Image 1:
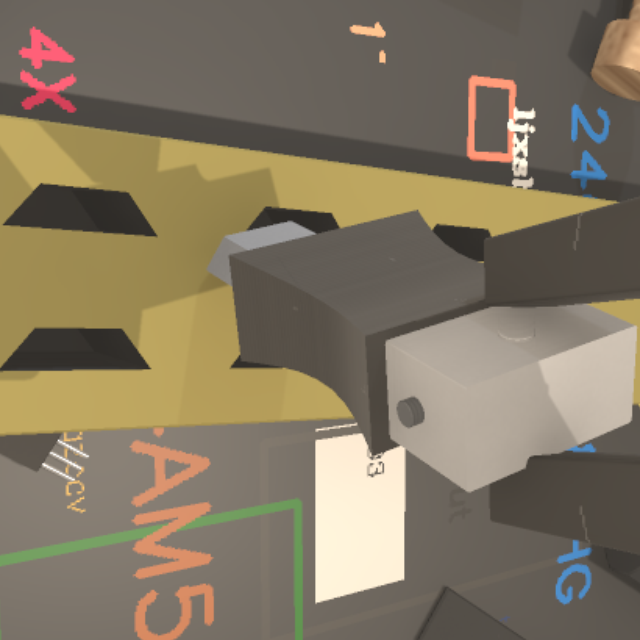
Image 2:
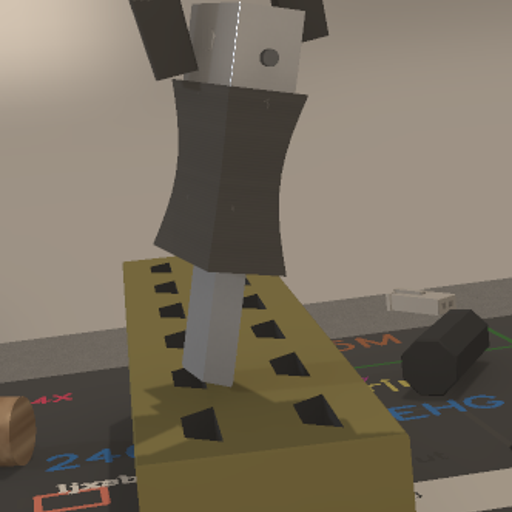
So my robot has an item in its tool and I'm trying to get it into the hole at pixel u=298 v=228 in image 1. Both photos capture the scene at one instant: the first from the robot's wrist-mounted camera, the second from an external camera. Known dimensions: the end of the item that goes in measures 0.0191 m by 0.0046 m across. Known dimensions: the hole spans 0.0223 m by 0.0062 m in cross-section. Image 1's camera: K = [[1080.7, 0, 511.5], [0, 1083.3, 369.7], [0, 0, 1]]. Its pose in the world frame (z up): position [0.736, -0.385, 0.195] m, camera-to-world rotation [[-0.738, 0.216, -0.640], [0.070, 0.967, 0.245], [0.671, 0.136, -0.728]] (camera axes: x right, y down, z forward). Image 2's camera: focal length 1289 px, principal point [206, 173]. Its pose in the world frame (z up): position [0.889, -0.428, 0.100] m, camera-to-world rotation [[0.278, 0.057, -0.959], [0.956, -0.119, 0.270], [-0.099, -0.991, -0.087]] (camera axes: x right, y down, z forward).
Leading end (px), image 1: [258, 241]
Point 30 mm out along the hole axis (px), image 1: [406, 237]
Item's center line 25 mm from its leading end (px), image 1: [341, 287]
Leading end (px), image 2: [203, 374]
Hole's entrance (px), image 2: [188, 377]
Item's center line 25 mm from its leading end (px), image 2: [218, 247]
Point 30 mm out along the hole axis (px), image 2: [173, 228]
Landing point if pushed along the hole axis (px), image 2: [204, 385]
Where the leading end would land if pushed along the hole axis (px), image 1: [251, 241]
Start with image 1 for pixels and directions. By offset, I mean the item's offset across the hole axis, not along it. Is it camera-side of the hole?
Yes.
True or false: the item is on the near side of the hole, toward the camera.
True
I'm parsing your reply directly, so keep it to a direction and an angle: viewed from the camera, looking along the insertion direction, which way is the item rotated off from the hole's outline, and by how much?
counterclockwise 17°
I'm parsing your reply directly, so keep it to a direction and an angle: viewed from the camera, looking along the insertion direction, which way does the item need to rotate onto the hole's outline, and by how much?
clockwise 17°
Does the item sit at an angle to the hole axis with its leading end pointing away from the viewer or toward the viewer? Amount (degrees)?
0°
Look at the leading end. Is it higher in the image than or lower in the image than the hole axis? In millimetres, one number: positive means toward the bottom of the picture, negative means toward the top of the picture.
2.7
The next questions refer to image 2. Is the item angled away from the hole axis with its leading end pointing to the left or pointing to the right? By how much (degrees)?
12° left
